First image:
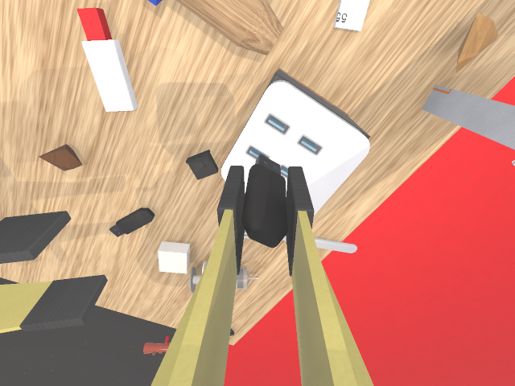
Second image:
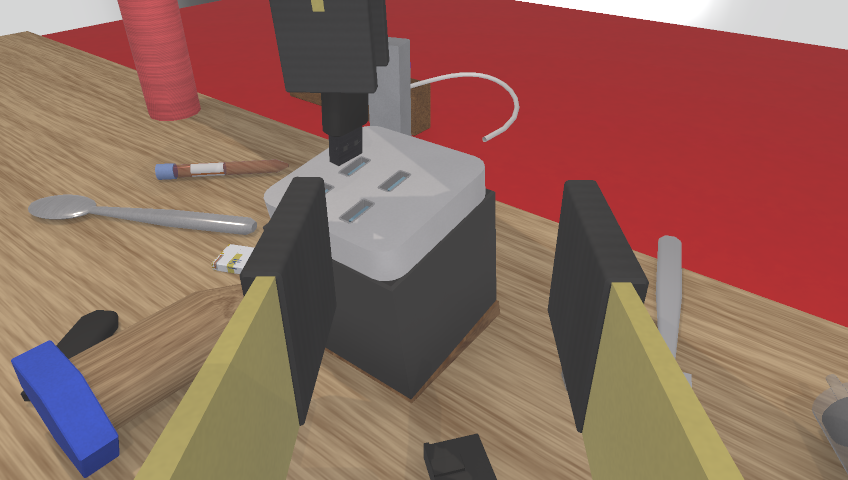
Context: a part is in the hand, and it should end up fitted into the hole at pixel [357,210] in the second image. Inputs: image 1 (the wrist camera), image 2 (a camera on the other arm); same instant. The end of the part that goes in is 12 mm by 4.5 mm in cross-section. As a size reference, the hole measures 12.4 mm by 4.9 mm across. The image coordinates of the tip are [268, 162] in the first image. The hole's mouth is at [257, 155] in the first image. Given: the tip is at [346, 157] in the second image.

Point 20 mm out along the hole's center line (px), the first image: [253, 168]
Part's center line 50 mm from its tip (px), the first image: [263, 237]
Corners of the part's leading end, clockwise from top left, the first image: [260, 153], [280, 164], [275, 171], [255, 160]
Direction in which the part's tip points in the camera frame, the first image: [0.06, -0.60, 0.80]
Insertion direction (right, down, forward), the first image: [0.10, -0.46, 0.88]
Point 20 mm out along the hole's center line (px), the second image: [347, 162]
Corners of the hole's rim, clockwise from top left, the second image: [340, 218], [363, 199], [373, 203], [350, 222]
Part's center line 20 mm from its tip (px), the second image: [345, 103]
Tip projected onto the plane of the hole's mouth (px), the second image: [354, 198]
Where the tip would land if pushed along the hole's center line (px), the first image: [270, 151]
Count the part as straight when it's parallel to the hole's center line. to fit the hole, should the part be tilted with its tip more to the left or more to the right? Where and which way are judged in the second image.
right
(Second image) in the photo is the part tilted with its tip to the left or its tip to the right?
left
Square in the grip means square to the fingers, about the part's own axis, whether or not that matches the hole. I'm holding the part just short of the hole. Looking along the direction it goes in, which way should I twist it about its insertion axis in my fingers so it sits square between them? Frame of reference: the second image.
Counterclockwise
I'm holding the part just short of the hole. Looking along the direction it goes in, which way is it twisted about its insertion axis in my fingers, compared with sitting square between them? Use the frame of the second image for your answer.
Clockwise
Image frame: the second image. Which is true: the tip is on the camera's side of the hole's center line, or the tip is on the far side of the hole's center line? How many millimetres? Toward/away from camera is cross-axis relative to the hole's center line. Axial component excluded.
Far side, 7 mm
